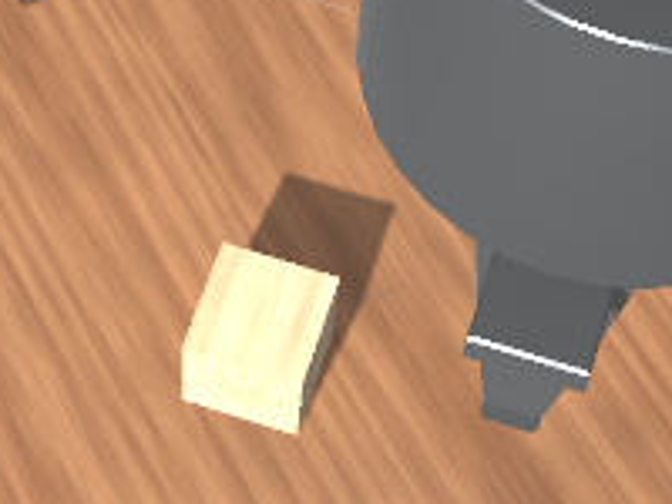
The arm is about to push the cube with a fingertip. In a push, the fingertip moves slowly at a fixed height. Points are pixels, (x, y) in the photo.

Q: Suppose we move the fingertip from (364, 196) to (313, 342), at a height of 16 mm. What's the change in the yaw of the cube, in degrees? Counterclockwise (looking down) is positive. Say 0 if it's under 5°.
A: -51
